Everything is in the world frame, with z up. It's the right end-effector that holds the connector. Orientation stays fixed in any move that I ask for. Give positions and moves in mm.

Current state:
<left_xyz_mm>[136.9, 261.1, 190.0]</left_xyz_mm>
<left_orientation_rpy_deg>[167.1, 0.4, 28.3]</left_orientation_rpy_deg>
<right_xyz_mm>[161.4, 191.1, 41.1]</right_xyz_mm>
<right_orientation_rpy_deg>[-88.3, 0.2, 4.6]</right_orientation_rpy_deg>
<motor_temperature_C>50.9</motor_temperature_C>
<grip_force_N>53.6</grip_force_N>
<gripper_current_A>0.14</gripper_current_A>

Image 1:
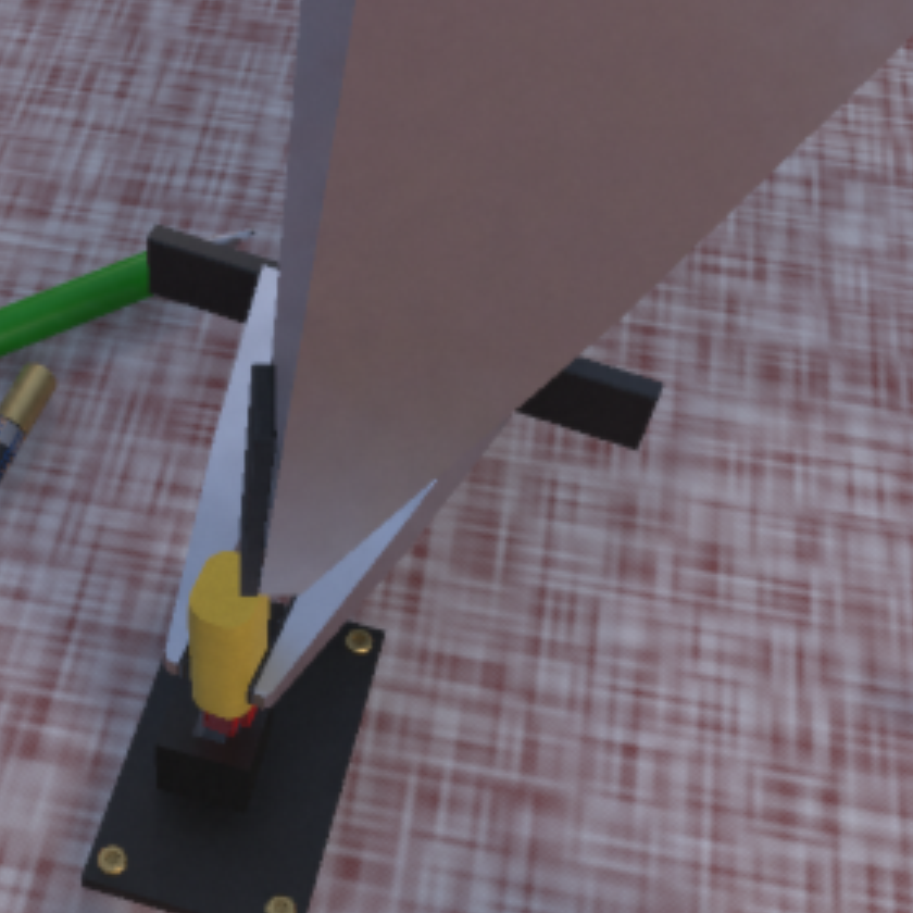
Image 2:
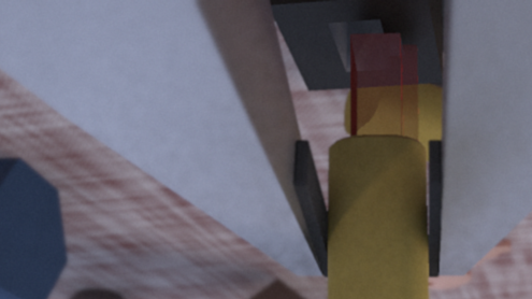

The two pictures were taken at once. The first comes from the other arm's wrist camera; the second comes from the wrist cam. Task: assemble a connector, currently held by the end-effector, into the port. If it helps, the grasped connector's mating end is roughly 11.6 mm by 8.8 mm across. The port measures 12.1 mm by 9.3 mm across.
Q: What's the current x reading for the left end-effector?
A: 136.9

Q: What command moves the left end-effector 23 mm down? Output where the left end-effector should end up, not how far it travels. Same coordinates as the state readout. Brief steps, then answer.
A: Now at [136.9, 261.1, 190.0]
Move by [0.0, 0.0, -23.0]
x: 136.9 + 0.0 = 136.9
y: 261.1 + 0.0 = 261.1
z: 190.0 - 23.0 = 167.0
=> [136.9, 261.1, 167.0]

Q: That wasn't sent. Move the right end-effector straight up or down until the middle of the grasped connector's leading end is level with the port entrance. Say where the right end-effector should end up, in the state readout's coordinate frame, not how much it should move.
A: [161.4, 191.1, 39.2]

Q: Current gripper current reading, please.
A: 0.14 A
